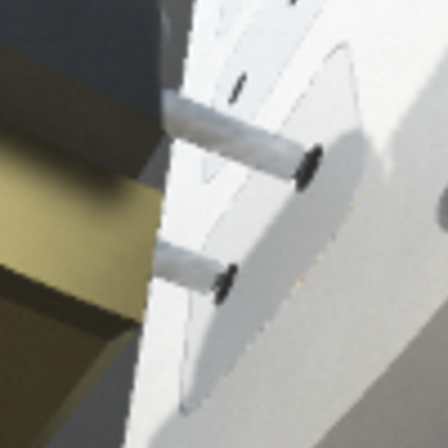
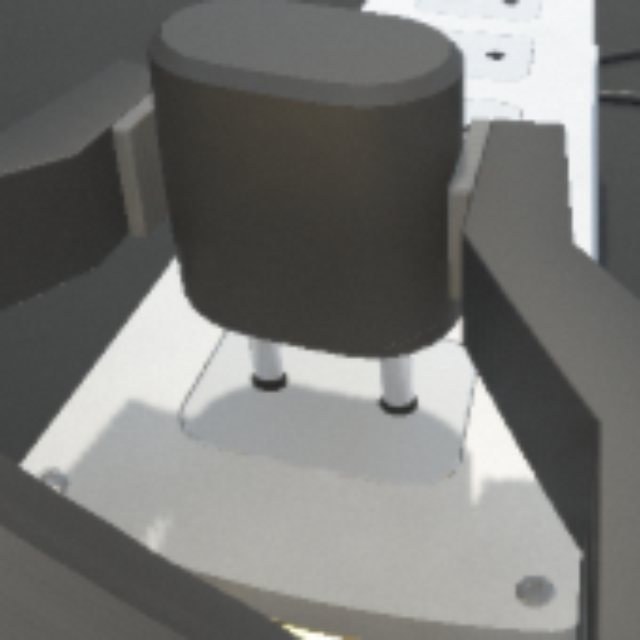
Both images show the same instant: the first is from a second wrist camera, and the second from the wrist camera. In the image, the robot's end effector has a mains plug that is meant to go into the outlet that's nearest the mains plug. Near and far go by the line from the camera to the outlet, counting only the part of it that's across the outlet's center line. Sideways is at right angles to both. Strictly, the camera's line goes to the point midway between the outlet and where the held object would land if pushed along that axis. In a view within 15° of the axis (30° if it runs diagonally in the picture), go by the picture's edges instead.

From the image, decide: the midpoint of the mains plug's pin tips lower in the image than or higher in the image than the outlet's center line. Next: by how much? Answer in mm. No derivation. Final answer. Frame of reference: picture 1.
0.0 mm
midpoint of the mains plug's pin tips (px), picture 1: [255, 225]
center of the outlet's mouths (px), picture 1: [265, 229]
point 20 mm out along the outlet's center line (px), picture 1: [89, 158]
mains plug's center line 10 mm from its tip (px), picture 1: [168, 191]
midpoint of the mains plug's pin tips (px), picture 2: [332, 386]
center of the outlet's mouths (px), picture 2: [332, 391]
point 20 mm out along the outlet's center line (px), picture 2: [320, 292]
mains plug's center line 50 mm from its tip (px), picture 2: [304, 90]
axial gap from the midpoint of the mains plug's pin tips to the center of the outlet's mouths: 1.2 mm
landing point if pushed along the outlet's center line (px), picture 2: [332, 391]
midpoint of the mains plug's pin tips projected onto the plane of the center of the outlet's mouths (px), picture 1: [265, 228]
